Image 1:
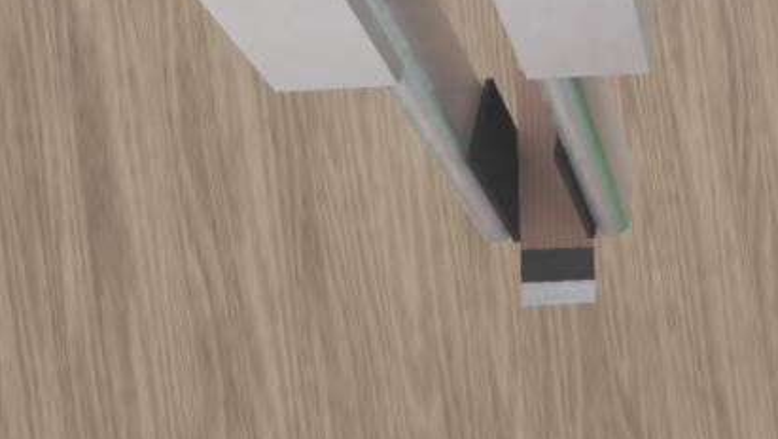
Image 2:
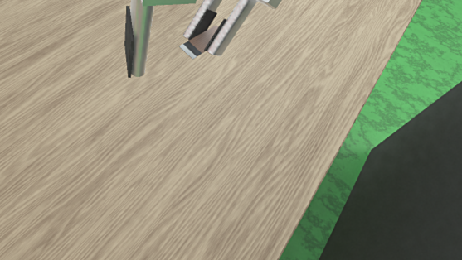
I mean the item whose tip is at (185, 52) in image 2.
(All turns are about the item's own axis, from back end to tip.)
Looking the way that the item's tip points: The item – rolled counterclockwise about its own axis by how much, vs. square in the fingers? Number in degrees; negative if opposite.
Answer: 11
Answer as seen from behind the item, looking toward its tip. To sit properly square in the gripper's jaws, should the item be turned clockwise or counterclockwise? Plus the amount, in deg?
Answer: 11° clockwise
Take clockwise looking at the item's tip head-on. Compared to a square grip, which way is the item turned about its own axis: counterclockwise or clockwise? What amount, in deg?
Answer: 11° clockwise
